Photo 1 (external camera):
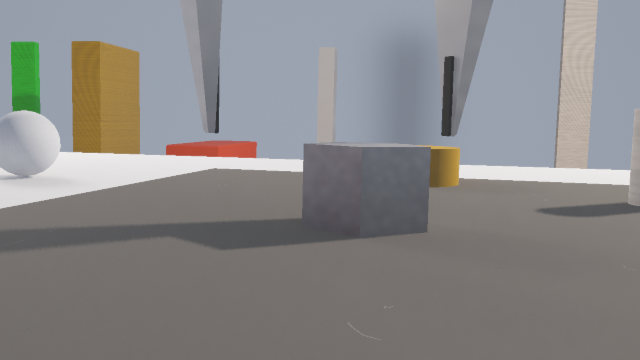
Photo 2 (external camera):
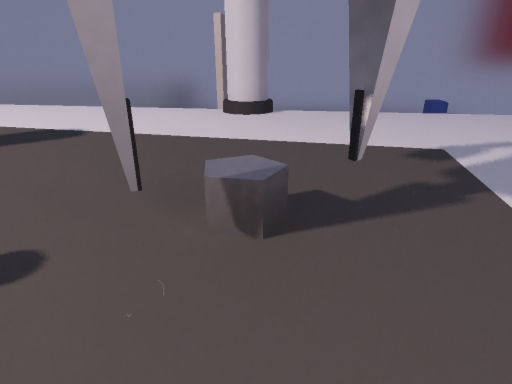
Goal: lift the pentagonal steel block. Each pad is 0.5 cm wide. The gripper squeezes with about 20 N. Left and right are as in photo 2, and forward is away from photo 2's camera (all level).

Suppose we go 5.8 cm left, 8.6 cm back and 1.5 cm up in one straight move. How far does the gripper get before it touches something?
All the way
